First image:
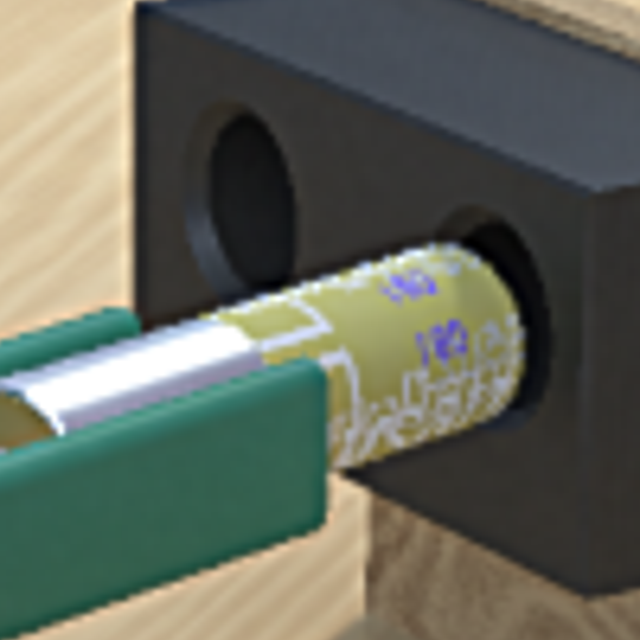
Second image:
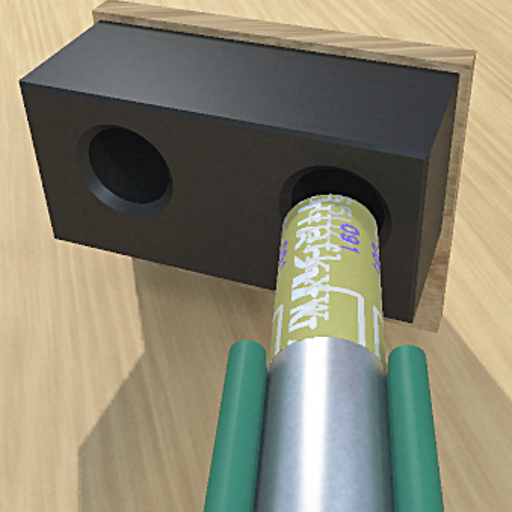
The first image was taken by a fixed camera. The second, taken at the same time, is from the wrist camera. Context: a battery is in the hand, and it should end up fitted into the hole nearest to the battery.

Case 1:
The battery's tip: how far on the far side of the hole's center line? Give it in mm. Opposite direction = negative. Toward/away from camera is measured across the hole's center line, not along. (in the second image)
1
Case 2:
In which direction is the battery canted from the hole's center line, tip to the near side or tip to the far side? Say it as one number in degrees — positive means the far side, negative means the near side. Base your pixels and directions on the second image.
6
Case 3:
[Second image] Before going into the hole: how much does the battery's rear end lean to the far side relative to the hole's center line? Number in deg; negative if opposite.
-6
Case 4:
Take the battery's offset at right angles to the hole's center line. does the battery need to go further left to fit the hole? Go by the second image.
yes
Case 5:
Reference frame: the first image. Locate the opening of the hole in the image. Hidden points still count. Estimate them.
(486, 319)
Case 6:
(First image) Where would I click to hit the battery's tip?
(454, 334)
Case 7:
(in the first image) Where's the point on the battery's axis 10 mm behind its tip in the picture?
(389, 355)
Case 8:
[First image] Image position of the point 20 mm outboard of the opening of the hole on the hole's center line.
(319, 350)
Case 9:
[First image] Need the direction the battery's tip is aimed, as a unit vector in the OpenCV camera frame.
[0.62, -0.17, 0.77]
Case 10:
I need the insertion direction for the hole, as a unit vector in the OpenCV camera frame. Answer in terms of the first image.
[0.82, -0.13, 0.56]
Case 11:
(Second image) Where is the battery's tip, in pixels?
(329, 231)
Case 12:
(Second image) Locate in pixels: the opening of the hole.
(333, 215)
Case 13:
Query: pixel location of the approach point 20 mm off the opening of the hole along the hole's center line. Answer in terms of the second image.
(300, 282)
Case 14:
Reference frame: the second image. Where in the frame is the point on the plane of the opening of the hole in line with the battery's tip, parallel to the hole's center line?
(336, 218)
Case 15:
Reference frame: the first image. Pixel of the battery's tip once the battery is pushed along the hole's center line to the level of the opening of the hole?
(489, 327)
